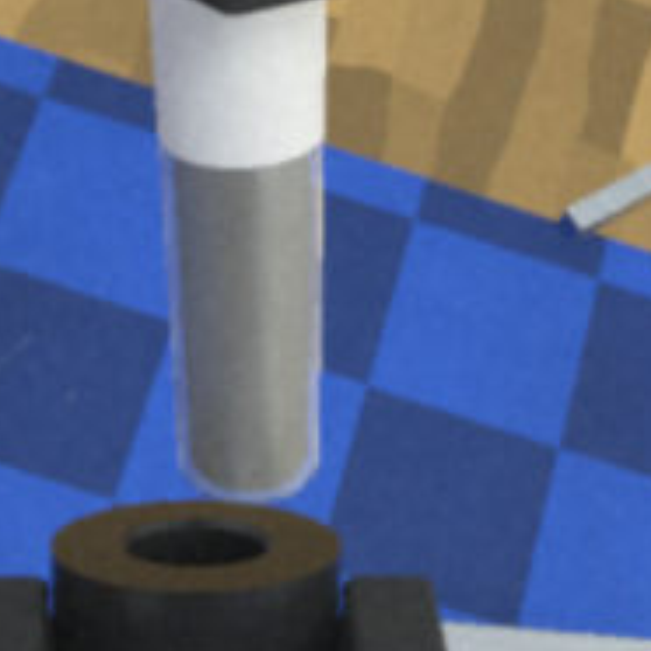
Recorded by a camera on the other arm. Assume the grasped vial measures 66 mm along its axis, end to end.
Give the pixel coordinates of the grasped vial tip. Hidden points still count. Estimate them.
[248, 467]

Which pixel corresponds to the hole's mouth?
[195, 541]

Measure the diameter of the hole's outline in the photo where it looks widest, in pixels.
140 px

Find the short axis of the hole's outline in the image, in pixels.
44 px

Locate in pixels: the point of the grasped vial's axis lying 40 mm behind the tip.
[238, 32]

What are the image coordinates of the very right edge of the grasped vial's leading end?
[310, 465]

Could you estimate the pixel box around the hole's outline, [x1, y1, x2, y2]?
[126, 520, 265, 564]

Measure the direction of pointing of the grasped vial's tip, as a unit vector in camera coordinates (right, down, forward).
[0.04, 0.73, 0.68]

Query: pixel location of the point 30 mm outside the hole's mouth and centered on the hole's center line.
[195, 219]

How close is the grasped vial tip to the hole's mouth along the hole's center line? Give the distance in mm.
8.1 mm

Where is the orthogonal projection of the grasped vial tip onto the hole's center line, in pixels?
[195, 459]

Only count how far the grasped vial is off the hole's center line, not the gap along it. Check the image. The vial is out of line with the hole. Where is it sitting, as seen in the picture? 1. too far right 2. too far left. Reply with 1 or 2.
1

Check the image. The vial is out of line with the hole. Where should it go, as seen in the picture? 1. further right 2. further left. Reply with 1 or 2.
2

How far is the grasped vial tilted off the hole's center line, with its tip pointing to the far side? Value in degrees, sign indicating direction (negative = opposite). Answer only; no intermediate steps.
21.3

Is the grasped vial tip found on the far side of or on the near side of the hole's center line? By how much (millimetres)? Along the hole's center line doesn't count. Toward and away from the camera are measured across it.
near side, 2.6 mm

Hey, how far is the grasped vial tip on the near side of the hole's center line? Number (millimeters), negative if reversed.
2.6

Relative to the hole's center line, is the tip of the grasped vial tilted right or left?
right

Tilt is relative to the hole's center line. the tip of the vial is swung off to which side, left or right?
right

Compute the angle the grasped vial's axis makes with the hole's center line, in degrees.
21.4 degrees
